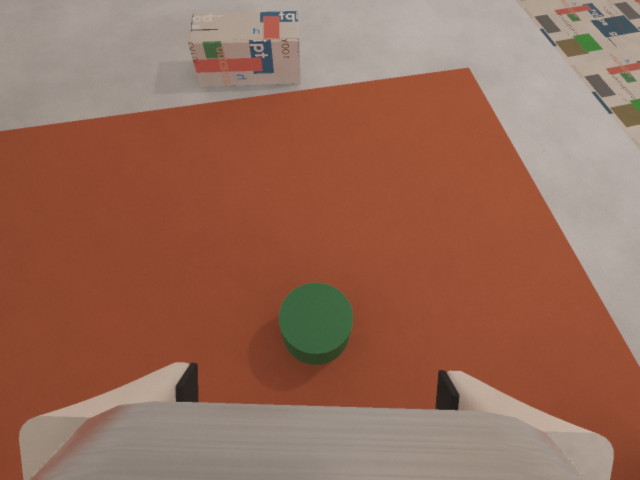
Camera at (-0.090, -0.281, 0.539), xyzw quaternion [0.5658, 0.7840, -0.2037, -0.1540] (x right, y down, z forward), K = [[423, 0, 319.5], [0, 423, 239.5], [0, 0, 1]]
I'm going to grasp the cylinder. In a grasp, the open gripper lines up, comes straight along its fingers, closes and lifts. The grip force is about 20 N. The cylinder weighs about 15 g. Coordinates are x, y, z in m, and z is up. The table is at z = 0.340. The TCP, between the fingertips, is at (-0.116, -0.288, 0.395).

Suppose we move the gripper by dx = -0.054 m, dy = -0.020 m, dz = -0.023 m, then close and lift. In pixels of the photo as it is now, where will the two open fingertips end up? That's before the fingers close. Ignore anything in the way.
(224, 258) and (400, 263)

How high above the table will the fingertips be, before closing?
0.031 m

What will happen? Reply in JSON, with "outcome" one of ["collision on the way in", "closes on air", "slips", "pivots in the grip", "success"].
{"outcome": "closes on air"}

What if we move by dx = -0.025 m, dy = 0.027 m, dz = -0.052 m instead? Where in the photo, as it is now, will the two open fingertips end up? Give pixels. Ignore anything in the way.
(305, 370) and (478, 375)
